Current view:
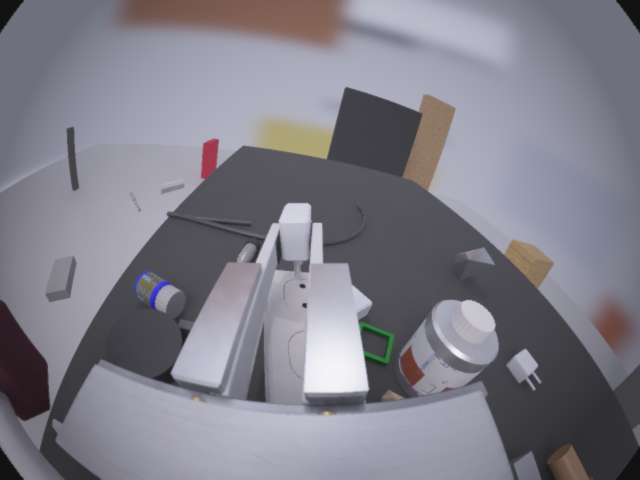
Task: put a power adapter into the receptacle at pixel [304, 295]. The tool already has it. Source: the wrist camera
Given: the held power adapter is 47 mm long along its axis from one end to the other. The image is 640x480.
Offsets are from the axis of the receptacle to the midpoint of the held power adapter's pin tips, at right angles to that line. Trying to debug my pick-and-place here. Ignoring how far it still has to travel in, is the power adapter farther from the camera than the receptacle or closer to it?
Farther
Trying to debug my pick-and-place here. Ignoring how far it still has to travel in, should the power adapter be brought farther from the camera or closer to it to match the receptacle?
Closer
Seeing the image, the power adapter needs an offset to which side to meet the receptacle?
The right
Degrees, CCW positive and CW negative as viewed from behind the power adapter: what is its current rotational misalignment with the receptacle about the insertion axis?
-10°
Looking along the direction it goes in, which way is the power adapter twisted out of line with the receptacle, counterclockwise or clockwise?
It's twisted 10° clockwise out of line.
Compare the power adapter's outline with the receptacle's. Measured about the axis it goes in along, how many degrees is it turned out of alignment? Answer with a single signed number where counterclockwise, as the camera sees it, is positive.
-10 degrees
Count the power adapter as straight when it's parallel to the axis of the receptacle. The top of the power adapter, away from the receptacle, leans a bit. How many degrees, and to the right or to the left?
13° to the left
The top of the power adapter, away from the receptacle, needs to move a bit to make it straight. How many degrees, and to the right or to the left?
13° to the right
